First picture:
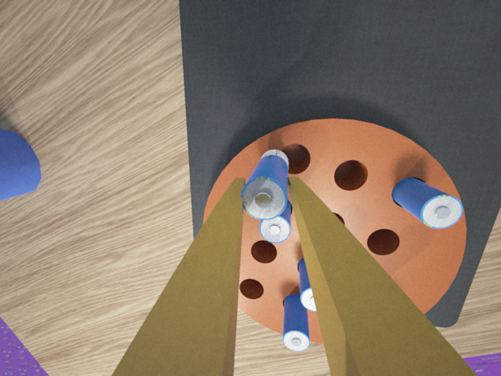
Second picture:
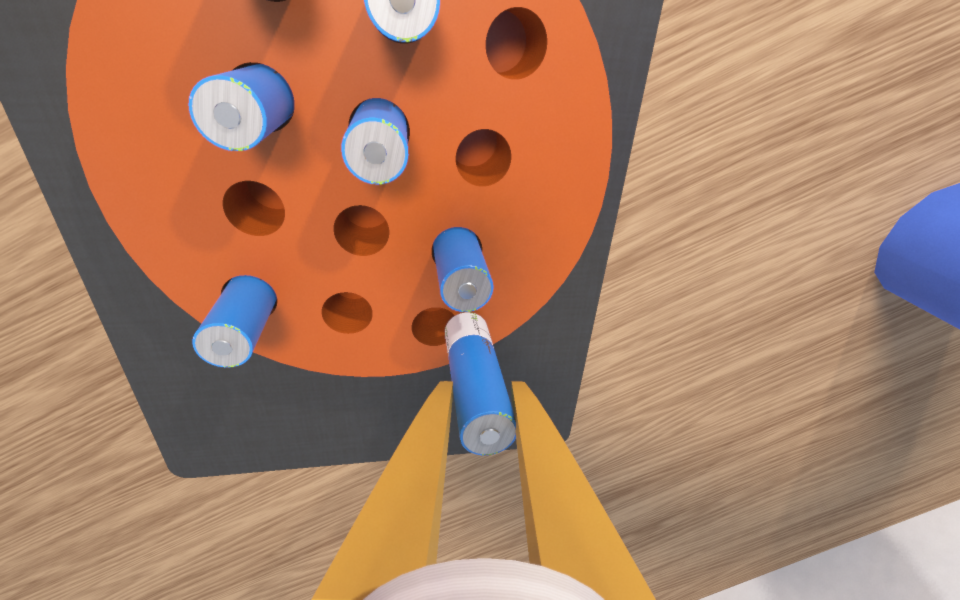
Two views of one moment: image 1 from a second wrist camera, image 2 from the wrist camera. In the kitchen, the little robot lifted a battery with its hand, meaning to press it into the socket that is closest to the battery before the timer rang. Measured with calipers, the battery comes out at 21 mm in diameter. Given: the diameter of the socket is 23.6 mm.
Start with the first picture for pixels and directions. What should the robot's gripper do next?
Swing the battery's rear end 3° toward the top of the picture, pivoting on its leading end. Shift the battery 14.8 mm right and 2.3 mm toward the top of the picture. Then slide it straight in.
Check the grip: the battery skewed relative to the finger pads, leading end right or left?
Right
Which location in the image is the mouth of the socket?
(294, 159)
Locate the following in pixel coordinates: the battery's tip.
(274, 163)
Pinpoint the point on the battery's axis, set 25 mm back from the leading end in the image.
(271, 172)
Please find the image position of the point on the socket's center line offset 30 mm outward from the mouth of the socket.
(295, 166)
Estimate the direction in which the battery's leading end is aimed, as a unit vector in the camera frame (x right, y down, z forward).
[0.17, -0.33, 0.93]
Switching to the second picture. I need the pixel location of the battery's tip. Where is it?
(466, 330)
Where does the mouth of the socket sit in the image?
(435, 327)
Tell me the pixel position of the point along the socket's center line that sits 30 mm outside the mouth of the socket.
(439, 364)
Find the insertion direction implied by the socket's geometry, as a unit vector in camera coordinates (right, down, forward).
[-0.15, -0.51, 0.85]
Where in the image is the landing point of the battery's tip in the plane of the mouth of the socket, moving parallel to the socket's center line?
(464, 321)
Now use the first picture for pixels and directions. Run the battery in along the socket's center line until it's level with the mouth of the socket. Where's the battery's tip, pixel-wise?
(274, 161)
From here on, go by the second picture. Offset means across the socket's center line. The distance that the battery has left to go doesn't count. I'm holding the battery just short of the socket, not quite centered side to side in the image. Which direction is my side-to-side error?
Rightward.
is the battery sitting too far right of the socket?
yes
